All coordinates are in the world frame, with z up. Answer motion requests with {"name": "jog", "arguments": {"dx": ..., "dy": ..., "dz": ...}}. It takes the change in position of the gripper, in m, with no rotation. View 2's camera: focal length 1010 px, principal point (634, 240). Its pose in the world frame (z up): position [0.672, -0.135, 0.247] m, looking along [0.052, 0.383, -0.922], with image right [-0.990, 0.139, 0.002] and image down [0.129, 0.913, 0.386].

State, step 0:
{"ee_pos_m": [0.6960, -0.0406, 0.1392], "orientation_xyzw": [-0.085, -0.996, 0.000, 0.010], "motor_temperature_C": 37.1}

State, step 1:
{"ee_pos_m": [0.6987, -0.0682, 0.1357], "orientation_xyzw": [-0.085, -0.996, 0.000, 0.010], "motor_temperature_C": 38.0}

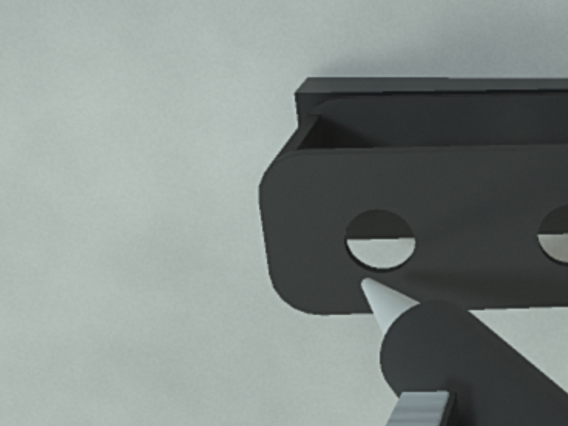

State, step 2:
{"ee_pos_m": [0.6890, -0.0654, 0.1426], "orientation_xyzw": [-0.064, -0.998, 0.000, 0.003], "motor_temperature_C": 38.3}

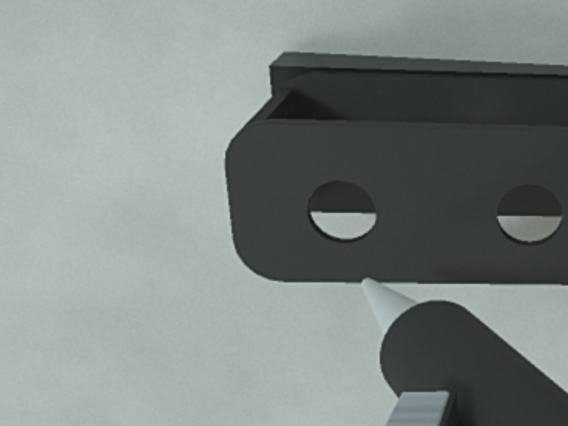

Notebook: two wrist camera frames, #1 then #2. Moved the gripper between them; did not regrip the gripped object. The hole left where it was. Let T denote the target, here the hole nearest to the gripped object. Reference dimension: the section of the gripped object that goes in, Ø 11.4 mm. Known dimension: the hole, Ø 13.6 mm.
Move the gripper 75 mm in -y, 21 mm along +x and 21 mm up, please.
{"name": "jog", "arguments": {"dx": 0.0210, "dy": -0.0750, "dz": 0.0210}}
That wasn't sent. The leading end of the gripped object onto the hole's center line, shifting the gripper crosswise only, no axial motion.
{"name": "jog", "arguments": {"dx": 0.0063, "dy": -0.0082, "dz": 0.0006}}
